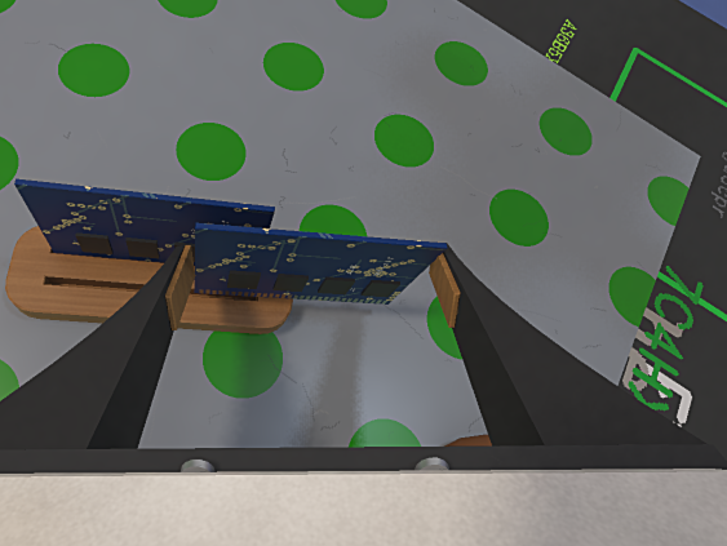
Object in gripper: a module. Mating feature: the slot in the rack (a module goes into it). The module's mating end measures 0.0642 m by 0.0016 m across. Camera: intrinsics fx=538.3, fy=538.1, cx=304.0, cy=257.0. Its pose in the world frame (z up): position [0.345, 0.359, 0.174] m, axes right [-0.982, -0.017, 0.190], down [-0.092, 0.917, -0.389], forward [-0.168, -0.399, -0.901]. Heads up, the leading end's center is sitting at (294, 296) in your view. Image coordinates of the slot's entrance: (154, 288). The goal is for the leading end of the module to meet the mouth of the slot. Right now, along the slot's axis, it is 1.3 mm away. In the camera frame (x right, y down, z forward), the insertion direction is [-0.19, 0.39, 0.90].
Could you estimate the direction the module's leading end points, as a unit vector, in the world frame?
[0.00, 0.00, -1.00]

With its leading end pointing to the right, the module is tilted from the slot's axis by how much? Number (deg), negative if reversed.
0.1

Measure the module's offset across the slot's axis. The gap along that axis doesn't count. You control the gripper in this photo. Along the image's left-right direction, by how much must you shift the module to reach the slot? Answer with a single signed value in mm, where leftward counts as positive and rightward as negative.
+44.3 mm

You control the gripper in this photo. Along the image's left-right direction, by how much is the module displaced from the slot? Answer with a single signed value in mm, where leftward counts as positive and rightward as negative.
-44.3 mm

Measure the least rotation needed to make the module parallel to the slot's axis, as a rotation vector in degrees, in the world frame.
[0, 0, 0]

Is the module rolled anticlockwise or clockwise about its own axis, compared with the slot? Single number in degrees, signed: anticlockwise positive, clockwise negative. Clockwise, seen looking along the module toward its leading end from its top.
1.2

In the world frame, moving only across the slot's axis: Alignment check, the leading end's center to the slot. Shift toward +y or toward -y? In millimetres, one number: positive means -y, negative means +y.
-0.6

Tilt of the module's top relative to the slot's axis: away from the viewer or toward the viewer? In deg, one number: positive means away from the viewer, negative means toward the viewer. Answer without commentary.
-0.1

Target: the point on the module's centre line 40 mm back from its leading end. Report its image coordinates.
(320, 247)

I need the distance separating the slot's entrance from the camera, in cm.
17.7 cm

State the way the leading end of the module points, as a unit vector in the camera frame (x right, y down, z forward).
[-0.19, 0.39, 0.90]

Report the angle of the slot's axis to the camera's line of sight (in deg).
20.0°

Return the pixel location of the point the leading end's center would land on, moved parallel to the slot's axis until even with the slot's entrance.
(293, 298)

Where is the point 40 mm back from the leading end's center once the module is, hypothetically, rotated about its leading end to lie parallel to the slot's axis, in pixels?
(320, 247)
